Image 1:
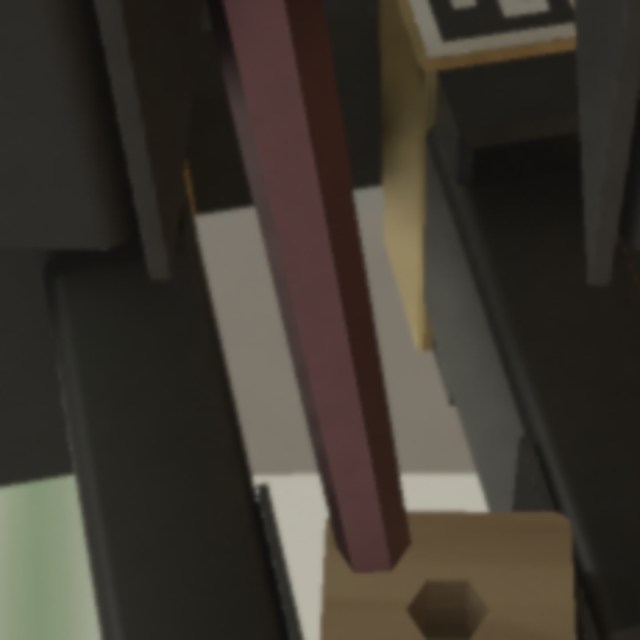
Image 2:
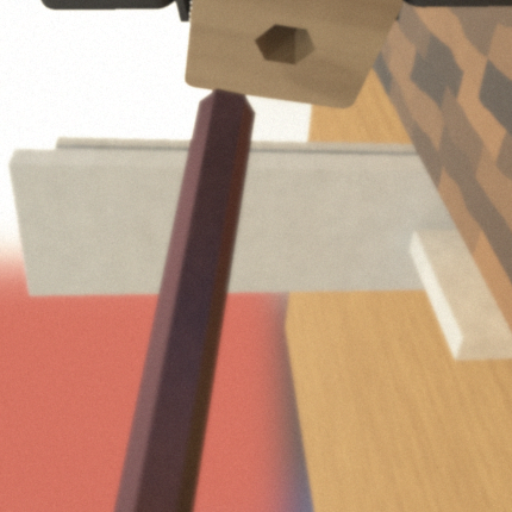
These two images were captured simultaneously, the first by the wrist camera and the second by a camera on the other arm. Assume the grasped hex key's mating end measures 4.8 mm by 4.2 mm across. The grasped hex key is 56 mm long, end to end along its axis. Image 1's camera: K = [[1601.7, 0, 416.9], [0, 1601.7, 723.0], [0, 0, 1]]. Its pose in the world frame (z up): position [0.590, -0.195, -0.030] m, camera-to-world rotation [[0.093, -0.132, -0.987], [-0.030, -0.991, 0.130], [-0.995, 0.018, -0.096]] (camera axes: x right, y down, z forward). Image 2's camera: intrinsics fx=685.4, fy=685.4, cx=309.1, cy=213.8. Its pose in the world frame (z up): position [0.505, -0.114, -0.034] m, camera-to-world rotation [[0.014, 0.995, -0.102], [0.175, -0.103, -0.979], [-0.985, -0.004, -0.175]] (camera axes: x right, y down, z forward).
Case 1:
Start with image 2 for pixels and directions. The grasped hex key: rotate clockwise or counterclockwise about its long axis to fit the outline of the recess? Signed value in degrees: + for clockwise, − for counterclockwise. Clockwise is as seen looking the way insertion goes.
0
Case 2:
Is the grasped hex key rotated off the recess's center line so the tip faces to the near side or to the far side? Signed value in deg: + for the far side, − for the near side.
1
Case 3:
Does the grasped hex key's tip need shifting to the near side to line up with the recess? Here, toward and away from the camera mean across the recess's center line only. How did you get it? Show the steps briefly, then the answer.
Image 2: tip at [227, 104], recess at [285, 45]
Image 1: tip at [374, 547], recess at [447, 610]
Let g be the gap along the axis, d the offset away from image 2's camera, and s the offset to the right in image 2
s ≈ -4.8 mm
In image 2 it looks 4.9 mm out along the axis: 0.76 g + 0.65 d + 0.03 s = 4.9
In image 1 it looks 3.8 mm out along the axis: 0.53 g - 0.83 d + 0.14 s = 3.8
Solving: g = 7.3 mm, d = -0.7 mm
Final answer: No
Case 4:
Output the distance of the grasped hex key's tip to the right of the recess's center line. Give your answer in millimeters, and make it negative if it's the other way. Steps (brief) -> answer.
Tip at [227, 104], recess at [285, 45]
Gap along the axis ≈ 7.3 mm
Pushed straight in, it lands at [232, 36]
Its miss has a component of 53.5 px left
Scale that way ≈ 11.22 px/mm
Offset = 53.5 / 11.22 = 4.8 mm
Final answer: -4.8
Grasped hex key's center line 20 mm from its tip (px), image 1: [330, 331]
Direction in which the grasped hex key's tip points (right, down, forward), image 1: [0.09, 0.47, 0.88]
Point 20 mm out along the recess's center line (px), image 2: [281, 247]
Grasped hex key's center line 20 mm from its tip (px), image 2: [186, 332]
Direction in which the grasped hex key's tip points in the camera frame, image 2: [0.09, -0.88, 0.47]
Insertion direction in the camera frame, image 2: [0.00, -0.89, 0.46]
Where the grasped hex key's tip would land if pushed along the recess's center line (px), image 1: [376, 609]
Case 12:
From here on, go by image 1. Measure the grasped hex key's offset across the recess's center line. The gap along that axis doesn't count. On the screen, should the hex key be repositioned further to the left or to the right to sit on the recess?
It should be repositioned further to the right.
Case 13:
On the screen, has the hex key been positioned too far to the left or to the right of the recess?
It has been positioned too far to the left.
